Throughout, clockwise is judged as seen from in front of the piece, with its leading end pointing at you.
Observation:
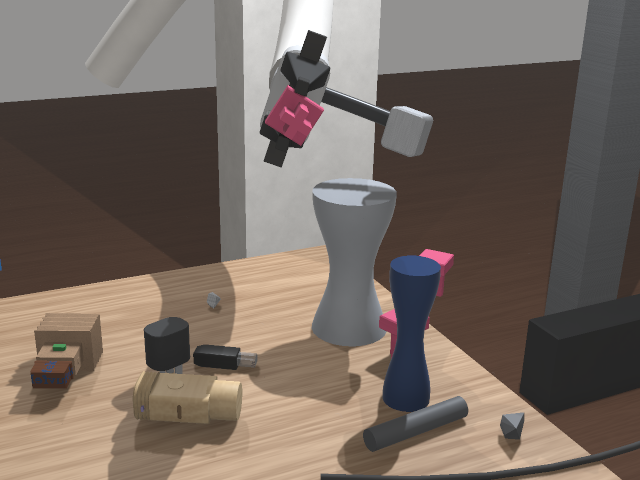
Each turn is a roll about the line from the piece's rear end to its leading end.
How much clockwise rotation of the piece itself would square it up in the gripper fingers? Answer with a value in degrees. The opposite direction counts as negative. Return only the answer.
-14
